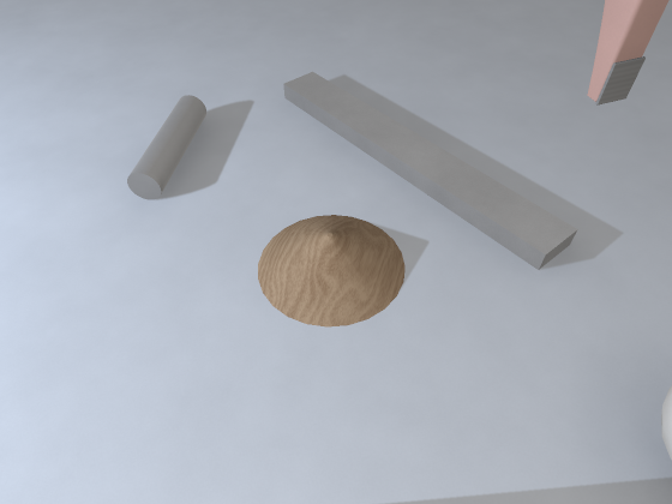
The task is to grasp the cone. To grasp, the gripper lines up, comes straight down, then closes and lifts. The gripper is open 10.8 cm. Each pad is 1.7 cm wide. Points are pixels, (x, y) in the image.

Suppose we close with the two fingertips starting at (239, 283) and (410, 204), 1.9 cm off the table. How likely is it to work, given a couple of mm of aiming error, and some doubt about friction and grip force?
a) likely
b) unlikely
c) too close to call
b
